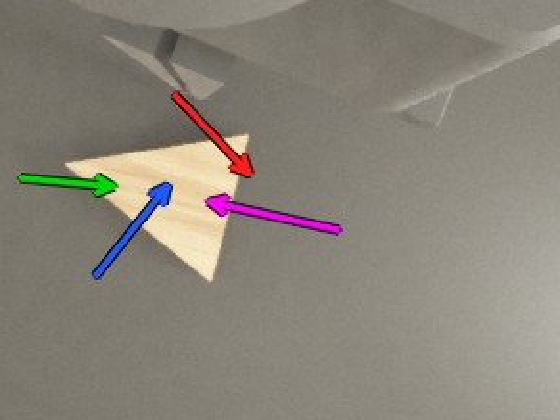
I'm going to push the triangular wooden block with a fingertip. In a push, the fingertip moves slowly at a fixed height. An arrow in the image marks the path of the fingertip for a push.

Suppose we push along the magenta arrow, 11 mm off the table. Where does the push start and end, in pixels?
From (338, 230) to (209, 201)

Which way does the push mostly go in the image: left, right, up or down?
left

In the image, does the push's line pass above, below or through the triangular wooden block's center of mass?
Through it

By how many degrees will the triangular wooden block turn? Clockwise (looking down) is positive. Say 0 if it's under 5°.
0
